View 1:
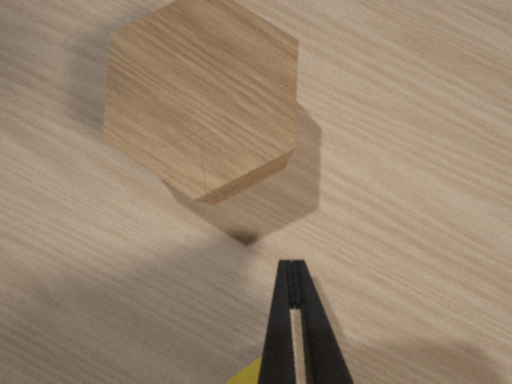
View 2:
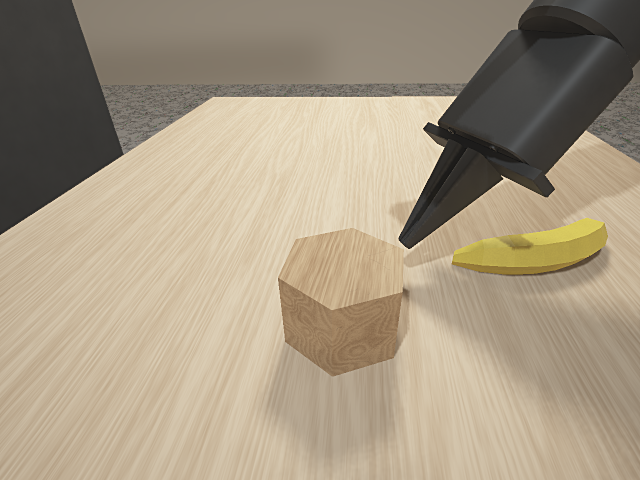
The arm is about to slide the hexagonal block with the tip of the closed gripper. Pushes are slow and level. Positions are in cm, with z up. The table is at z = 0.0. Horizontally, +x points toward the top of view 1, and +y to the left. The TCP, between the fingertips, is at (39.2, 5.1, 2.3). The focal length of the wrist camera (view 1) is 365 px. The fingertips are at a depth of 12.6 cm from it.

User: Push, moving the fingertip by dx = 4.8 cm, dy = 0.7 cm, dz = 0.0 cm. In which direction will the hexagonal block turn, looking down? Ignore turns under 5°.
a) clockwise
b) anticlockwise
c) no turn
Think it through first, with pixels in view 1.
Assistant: The push goes from (291, 263) to (270, 125).
In view 1, it goes mostly up.
The center of mass is at (211, 111).
The push's line passes right of the center of mass.
Pushing up, right of the center of mass, turns it counterclockwise.
Answer: b
